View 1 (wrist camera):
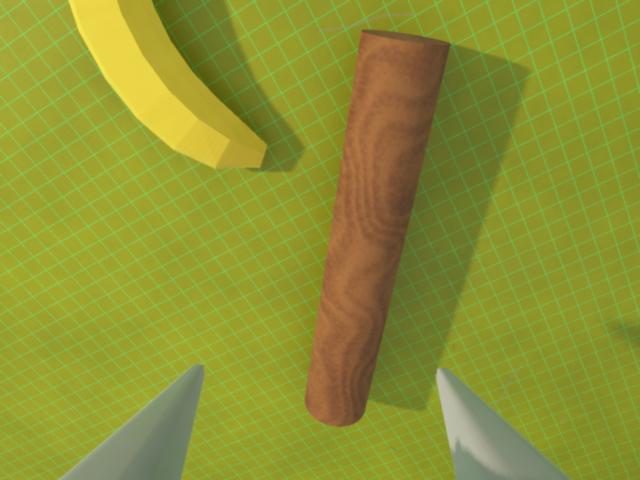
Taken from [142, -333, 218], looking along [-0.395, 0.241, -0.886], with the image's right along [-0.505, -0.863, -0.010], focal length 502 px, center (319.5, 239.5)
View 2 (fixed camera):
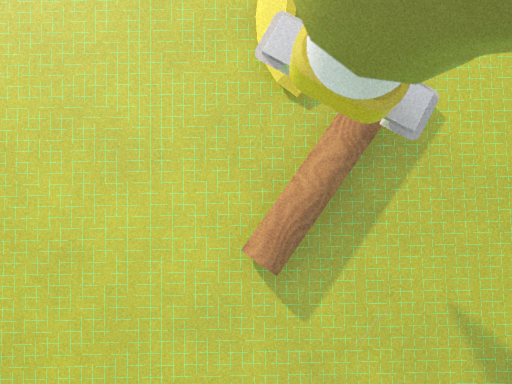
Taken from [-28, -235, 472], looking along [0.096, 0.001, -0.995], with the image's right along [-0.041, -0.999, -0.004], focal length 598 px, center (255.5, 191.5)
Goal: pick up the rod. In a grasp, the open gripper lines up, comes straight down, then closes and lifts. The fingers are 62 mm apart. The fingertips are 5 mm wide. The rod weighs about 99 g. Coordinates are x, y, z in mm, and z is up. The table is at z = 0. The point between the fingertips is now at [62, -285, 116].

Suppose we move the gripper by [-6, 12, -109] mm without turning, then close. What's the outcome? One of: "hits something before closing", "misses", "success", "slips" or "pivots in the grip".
hits something before closing

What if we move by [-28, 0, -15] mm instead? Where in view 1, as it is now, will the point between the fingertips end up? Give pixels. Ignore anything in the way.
[365, 397]

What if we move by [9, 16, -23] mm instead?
[261, 318]
